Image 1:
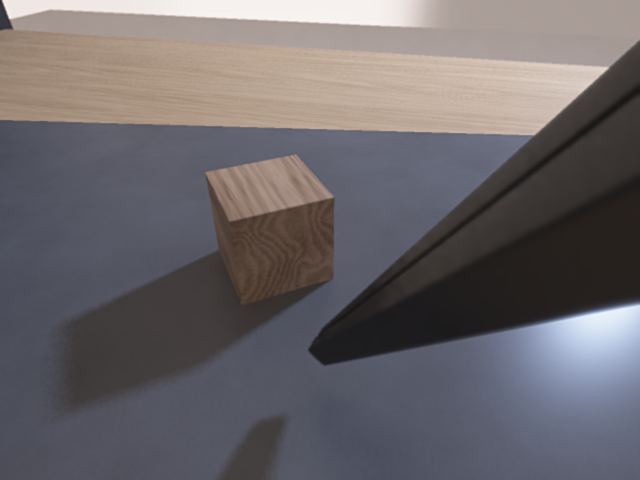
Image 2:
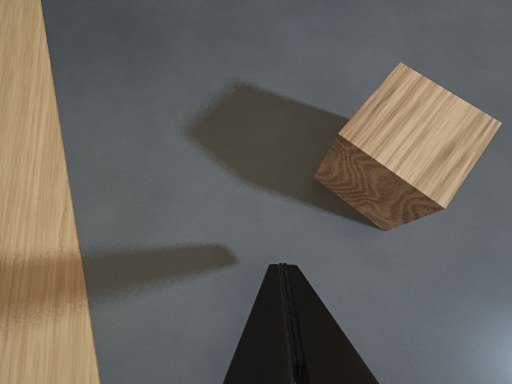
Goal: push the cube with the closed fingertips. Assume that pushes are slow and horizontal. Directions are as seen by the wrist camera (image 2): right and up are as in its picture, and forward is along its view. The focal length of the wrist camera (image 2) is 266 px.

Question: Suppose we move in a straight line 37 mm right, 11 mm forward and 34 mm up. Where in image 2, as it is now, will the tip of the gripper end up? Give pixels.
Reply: (366, 181)

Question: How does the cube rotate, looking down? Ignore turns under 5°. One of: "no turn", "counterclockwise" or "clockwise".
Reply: no turn
